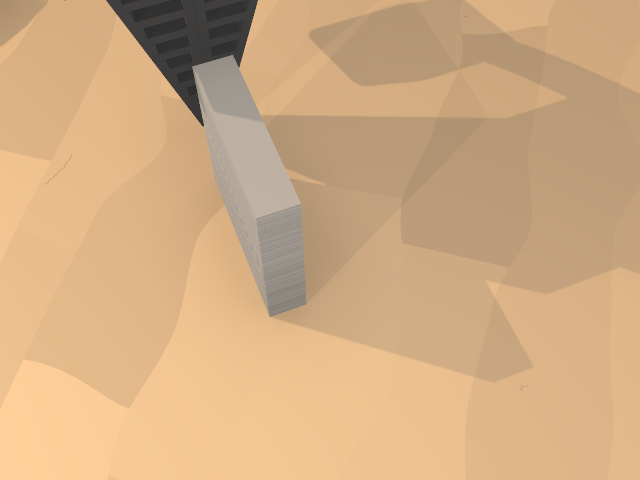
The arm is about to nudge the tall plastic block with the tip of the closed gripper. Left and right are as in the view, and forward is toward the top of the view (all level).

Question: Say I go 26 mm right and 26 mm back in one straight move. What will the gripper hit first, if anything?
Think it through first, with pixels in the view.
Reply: Path of the gripper's tip: (208, 110) to (268, 158)
Height above the table: 10 mm to 10 mm
After 19 mm, a finger hits the tall plastic block at (232, 55).
Answer: The tall plastic block
